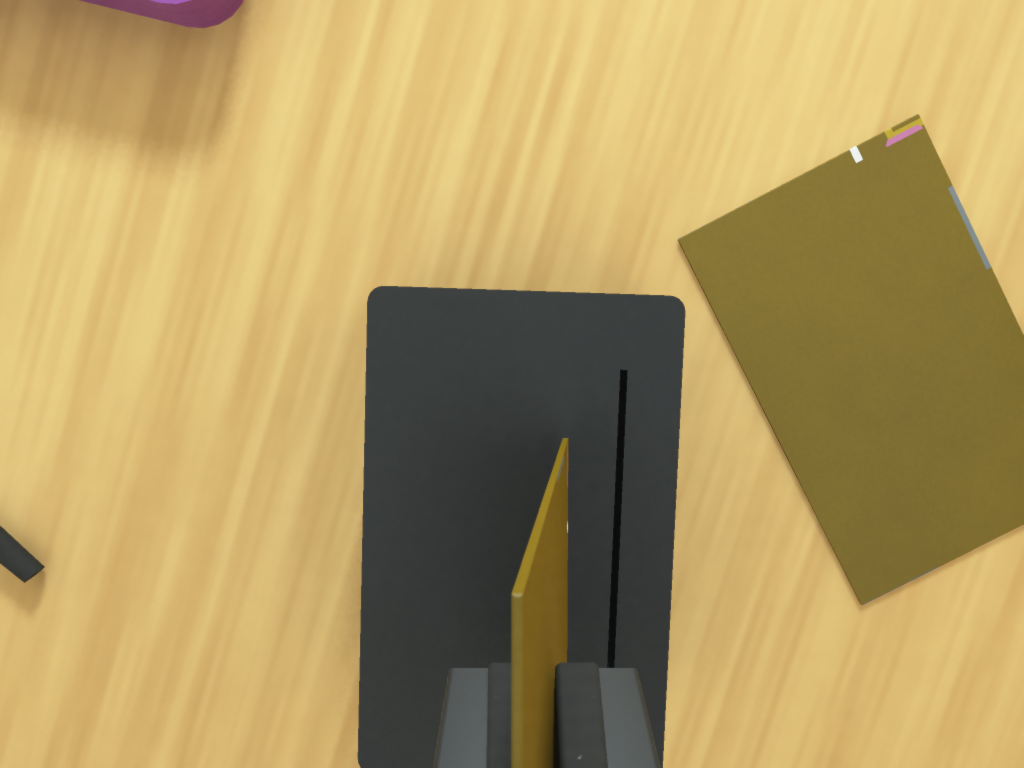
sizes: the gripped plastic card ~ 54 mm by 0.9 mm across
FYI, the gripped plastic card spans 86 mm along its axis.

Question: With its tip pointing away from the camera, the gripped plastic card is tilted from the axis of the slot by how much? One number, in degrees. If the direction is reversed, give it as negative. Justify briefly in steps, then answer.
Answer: Tip at (564, 596)
50 mm back along its center line: (545, 726)
If it were straight, that would be at (590, 729)
The difference has a component of 14.8 px towards the camera
At about 8.26 px/mm, that's 14.8 / 8.26 = 1.8 mm
Its rear end leans asin(1.8 / 50) = 2° that way, so its tip points away from the camera
Answer: 2

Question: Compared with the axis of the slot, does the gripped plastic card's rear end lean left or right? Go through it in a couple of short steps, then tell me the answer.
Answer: Tip at (564, 596)
50 mm back along its center line: (545, 726)
If it were straight, that would be at (590, 729)
The difference has a component of 42.3 px left
At about 8.54 px/mm, that's 42.3 / 8.54 = 5.0 mm
Its rear end leans asin(5.0 / 50) = 6° that way, so its tip points right
Answer: Left

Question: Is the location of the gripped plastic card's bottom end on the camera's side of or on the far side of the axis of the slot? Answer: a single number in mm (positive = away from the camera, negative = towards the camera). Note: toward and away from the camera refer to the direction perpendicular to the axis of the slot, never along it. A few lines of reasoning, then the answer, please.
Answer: Tip at (564, 596), slot at (616, 527)
Gap along the axis ≈ 4.0 mm
Pushed straight in, it lands at (563, 589)
Its miss has a component of 42.9 px away from the camera
Scale that way ≈ 5.7 px/mm
Offset = 42.9 / 5.7 = 7.5 mm
Answer: 7.5

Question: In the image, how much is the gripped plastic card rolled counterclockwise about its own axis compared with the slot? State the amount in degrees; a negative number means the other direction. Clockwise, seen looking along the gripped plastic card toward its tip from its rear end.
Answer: 2
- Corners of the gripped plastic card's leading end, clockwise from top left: (563, 445), (568, 446), (566, 743), (561, 743)
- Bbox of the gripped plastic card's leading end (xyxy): [561, 445, 568, 743]
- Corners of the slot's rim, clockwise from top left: (619, 375), (627, 376), (614, 675), (606, 675)
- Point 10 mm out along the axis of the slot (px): (624, 542)
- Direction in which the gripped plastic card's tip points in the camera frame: [0.10, -0.08, 0.99]
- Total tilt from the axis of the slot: 6°
